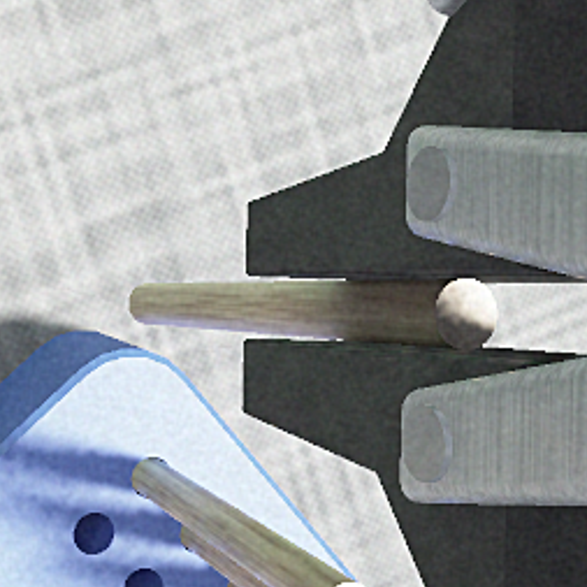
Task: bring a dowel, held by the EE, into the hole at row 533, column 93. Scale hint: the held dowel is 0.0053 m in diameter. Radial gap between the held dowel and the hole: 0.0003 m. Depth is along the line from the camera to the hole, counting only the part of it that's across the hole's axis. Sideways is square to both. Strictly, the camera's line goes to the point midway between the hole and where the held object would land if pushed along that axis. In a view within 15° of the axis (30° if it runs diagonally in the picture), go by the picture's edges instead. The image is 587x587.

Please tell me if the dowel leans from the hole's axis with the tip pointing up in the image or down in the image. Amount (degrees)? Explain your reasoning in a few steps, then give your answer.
Tip at (147, 303)
50 mm back along its center line: (349, 310)
If it were straight, that would be at (347, 358)
The difference has a component of 41.8 px up in the image
At about 11.26 px/mm, that's 41.8 / 11.26 = 3.7 mm
Its rear end leans asin(3.7 / 50) = 4° that way, so its tip points down in the image
Answer: down, 4°
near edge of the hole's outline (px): (76, 524)
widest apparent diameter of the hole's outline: 43 px
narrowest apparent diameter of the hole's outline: 40 px
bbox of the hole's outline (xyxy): [73, 512, 114, 554]
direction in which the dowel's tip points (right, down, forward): [-0.26, 0.03, 0.97]
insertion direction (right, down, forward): [-0.25, -0.05, 0.97]
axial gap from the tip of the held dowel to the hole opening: 9.9 mm
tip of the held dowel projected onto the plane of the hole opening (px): (122, 296)
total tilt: 5°
